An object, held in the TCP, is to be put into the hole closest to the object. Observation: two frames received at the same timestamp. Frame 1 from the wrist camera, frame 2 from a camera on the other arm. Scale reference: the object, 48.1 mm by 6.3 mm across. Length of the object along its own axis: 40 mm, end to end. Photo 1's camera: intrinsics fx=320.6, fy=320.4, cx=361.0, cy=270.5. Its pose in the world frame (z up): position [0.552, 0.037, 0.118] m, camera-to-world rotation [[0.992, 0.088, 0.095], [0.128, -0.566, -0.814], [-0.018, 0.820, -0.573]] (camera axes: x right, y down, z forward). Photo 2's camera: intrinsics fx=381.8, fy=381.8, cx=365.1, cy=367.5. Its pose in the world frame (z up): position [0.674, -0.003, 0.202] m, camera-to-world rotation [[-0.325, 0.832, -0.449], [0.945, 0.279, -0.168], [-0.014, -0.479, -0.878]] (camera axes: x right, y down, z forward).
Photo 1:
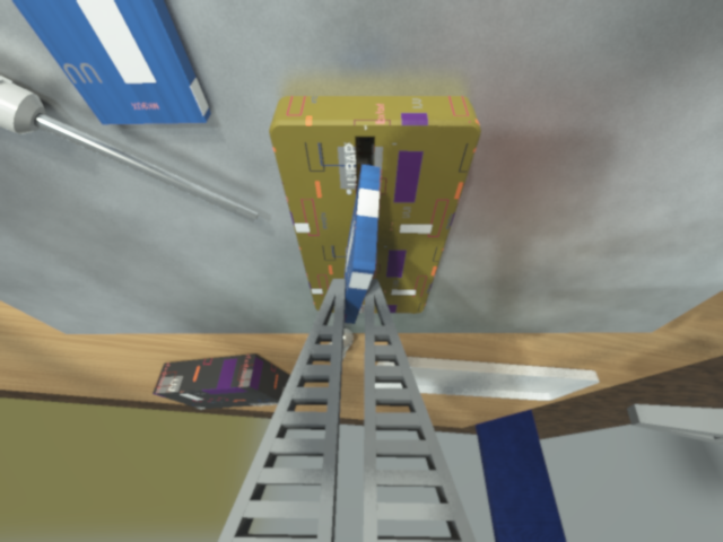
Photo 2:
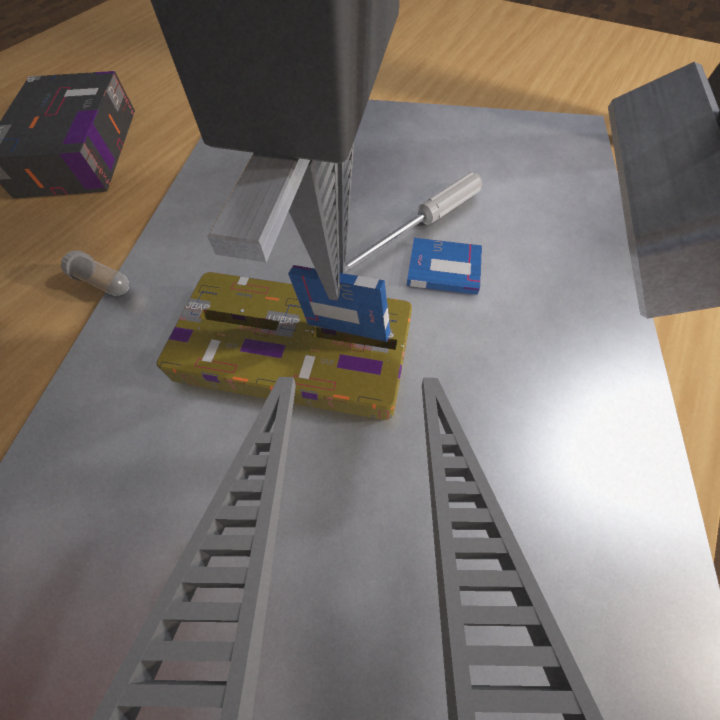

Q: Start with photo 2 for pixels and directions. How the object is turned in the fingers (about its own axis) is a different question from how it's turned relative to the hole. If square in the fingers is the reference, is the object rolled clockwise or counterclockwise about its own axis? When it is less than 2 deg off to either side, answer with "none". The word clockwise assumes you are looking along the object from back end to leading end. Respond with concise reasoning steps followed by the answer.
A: Across its leading end, its midline runs from (310, 320) to (388, 337)
Square in the fingers, that would run from (307, 325) to (390, 332)
So it's rolled about 8° clockwise
Answer: Clockwise
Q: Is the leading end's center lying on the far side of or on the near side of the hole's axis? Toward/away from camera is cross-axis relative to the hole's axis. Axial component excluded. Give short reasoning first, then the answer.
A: Photo 2: leading end at (348, 328), hole at (354, 338)
Photo 1: leading end at (361, 210), hole at (365, 191)
Let g be the gap along the axis, d the offset away from photo 2's camera, and s the offset to the right in photo 2
s ≈ -3.3 mm
In photo 2 it looks 5.5 mm out along the axis: 0.55 g + 0.84 d + 0.01 s = 5.5
In photo 1 it looks -1.2 mm across the axis (right is positive): -0.96 d - 0.29 s = -1.2
Solving: g = 6.6 mm, d = 2.2 mm
Answer: Far side
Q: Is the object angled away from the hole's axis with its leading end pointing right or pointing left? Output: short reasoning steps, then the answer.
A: Leading end at (348, 328)
20 mm back along its center line: (342, 304)
If it were straight, that would be at (345, 306)
The difference has a component of 3.8 px left
At about 1.93 px/mm, that's 3.8 / 1.93 = 2.0 mm
Its back end leans asin(2.0 / 20) = 6° that way, so its leading end points right
Answer: Right
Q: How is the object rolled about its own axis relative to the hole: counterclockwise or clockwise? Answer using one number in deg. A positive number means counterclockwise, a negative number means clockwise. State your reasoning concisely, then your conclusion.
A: Across its leading end, its midline runs from (310, 320) to (388, 337)
Matched to the hole, that would run from (307, 325) to (390, 332)
So it's rolled about 8° clockwise
Answer: -8
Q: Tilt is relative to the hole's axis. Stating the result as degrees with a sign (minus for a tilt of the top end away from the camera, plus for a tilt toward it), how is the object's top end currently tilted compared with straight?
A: -5°
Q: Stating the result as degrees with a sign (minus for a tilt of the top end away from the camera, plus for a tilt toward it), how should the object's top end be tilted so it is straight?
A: +5°
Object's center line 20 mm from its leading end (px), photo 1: (358, 252)
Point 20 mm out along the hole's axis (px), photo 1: (364, 228)
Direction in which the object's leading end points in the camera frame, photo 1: [0.07, -0.88, 0.47]
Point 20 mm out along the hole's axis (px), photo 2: (353, 317)
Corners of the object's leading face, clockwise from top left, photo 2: (312, 316), (390, 332), (386, 341), (307, 324)
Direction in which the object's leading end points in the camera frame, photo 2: [0.12, 0.54, 0.84]
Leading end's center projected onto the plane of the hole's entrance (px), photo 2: (348, 335)
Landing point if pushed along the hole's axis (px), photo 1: (361, 198)
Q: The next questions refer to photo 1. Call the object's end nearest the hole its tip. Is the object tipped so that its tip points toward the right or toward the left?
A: Its tip points toward the right.
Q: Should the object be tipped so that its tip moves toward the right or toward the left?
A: Its tip should move toward the left.
